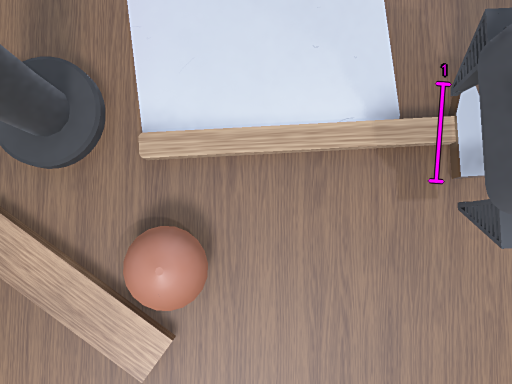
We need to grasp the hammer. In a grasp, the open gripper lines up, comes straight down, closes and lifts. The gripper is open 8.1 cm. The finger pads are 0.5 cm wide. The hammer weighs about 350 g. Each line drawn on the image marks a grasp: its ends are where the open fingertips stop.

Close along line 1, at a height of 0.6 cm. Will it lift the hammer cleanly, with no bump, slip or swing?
Yes.
